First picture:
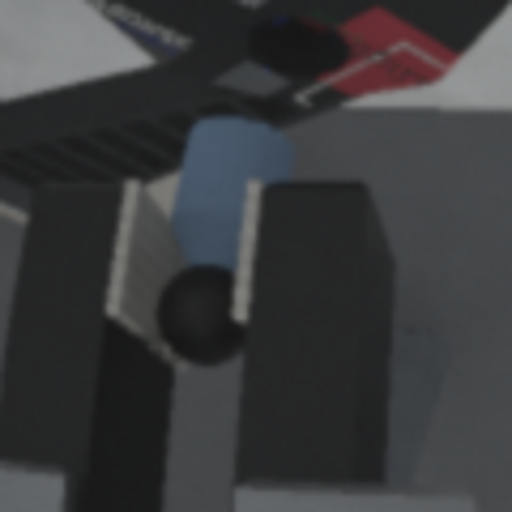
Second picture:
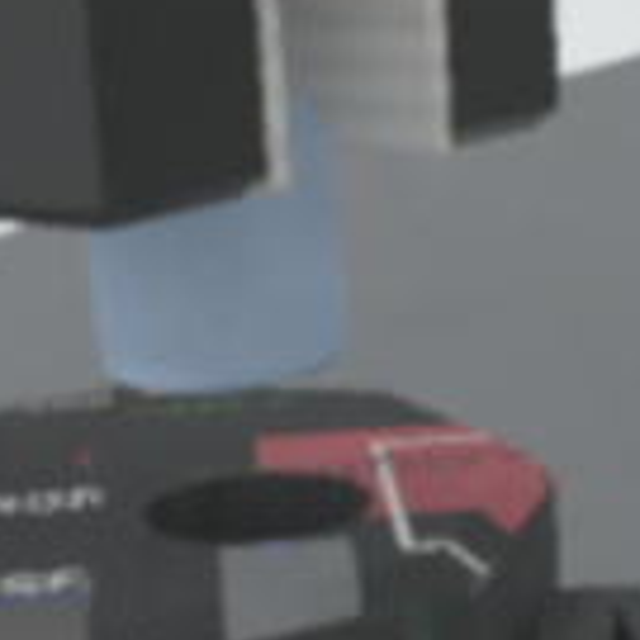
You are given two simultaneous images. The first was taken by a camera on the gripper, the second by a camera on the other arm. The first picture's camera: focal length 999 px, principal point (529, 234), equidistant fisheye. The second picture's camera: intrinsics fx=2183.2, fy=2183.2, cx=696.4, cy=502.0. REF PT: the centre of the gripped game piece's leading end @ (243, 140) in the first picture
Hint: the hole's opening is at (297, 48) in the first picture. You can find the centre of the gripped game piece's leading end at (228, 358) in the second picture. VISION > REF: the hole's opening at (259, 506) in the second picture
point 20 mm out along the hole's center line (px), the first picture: (274, 207)
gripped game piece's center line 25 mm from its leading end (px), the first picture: (201, 349)
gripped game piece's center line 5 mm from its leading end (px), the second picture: (216, 264)
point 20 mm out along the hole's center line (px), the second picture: (229, 148)
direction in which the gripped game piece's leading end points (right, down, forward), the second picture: [0.05, 0.93, 0.36]
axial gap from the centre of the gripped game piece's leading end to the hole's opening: 10 mm
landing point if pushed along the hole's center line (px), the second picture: (244, 546)
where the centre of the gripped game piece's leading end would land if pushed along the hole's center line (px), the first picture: (256, 64)
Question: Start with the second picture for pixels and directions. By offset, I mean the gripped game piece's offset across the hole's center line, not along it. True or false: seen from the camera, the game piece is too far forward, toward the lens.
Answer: True
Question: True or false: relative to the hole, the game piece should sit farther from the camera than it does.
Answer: True
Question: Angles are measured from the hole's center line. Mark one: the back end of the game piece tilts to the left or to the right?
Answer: left
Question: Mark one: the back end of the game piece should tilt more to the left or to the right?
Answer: right
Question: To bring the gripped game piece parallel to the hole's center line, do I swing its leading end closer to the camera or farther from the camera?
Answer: closer
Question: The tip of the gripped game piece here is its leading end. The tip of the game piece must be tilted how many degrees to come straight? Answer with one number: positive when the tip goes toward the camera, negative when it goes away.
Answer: +3°
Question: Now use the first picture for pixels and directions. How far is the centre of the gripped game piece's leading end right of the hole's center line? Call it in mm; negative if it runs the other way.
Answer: -5
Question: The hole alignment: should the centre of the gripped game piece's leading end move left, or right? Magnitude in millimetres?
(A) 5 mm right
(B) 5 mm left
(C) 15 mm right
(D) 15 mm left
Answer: A
